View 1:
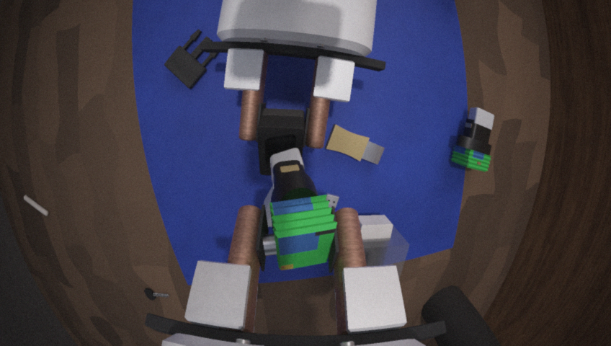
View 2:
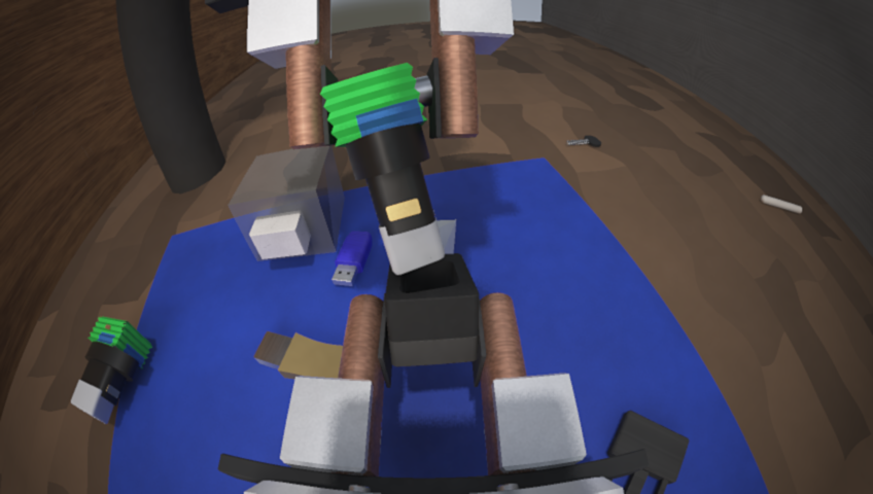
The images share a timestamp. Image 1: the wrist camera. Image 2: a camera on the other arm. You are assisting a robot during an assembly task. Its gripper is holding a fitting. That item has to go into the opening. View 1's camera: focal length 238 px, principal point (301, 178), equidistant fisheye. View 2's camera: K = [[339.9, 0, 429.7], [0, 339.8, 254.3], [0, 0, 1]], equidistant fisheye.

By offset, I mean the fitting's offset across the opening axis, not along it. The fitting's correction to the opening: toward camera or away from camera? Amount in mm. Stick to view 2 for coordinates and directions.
Toward camera, 6 mm.
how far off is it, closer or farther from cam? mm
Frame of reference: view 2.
farther, 6 mm
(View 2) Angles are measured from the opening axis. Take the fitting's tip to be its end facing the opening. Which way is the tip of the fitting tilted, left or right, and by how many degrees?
Right, 13 degrees
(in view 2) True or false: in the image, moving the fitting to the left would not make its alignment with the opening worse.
False
